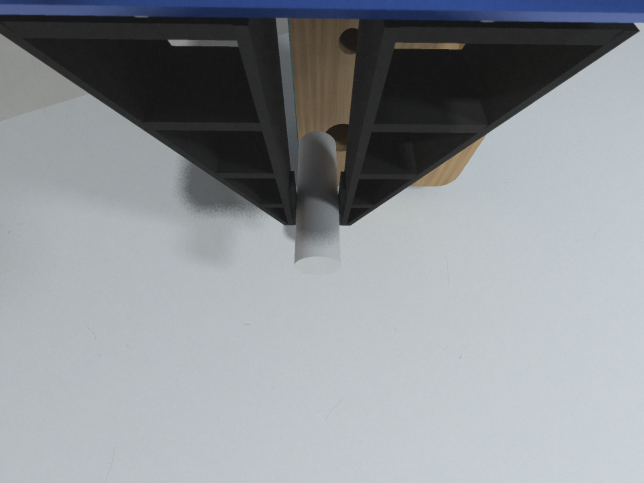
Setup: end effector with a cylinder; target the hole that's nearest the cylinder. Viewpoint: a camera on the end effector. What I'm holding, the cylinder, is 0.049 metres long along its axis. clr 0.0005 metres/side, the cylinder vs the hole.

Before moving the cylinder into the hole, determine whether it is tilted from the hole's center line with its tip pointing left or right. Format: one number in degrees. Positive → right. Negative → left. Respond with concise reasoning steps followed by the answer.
Tip at (317, 146)
30 mm back along its center line: (317, 213)
If it were straight, that would be at (317, 214)
The difference has a component of 0.6 px right
At about 3.05 px/mm, that's 0.6 / 3.05 = 0.2 mm
Its tail end leans asin(0.2 / 30) = 0° that way
Answer: 0

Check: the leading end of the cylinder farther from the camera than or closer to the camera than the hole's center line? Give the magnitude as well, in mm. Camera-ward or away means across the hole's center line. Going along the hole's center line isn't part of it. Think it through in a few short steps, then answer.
Tip at (317, 146), hole at (341, 138)
Gap along the axis ≈ 10.9 mm
Pushed straight in, it lands at (317, 125)
Its miss has a component of 13.9 px closer to the camera
Scale that way ≈ 1.94 px/mm
Offset = 13.9 / 1.94 = 7.2 mm
Answer: Closer, 7.2 mm

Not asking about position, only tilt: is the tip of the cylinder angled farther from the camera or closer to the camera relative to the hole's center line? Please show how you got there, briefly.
If it were straight, the cylinder would be seen about 46° from end-on
It's seen about 44° from end-on
Its tail end leans 46 - 44 = 2° closer to the camera, so its tip points farther from the camera
Answer: Farther
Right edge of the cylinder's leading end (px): (335, 145)
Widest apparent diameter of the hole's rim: 36 px
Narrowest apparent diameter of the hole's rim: 27 px
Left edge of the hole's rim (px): (323, 139)
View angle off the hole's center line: 44°
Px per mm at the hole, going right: 2.4
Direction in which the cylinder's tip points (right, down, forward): [-0.01, -0.88, 0.47]
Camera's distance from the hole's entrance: 12.8 cm
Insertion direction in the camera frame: [0.00, -0.90, 0.44]
